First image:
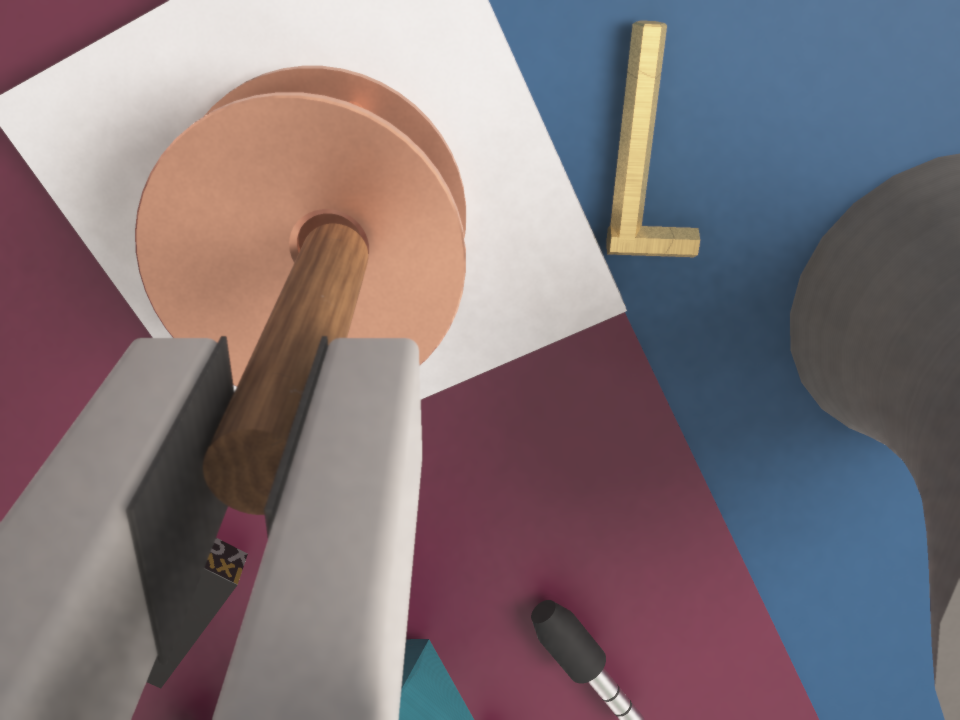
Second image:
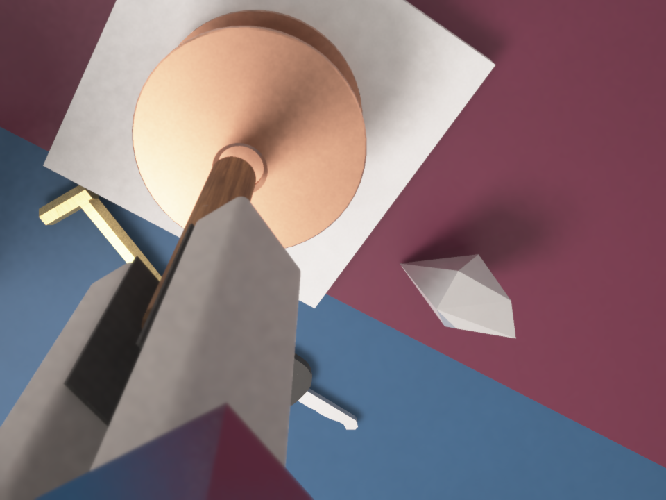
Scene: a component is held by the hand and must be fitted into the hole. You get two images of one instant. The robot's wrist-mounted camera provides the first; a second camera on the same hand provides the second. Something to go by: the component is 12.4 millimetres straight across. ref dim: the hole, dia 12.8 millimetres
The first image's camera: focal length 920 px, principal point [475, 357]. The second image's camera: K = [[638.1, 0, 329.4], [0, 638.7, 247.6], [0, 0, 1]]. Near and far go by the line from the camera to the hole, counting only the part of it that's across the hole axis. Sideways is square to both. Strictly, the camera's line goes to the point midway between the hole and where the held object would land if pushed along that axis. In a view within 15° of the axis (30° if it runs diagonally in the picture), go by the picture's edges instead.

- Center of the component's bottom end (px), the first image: [335, 255]
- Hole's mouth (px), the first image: [329, 247]
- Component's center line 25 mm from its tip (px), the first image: [314, 311]
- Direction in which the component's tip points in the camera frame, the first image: [0.00, -0.47, 0.88]
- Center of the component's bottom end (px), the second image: [233, 178]
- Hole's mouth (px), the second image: [240, 169]
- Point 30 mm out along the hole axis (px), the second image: [224, 216]
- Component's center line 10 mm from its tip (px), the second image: [227, 192]
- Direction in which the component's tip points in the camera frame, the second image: [0.00, -0.47, 0.88]
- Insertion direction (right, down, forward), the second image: [0.00, -0.48, 0.88]
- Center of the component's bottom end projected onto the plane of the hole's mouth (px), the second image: [235, 172]
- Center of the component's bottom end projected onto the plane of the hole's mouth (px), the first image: [338, 247]
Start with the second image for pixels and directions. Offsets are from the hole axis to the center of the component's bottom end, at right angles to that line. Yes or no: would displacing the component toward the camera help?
Yes
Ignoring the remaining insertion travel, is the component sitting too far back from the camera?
Yes.
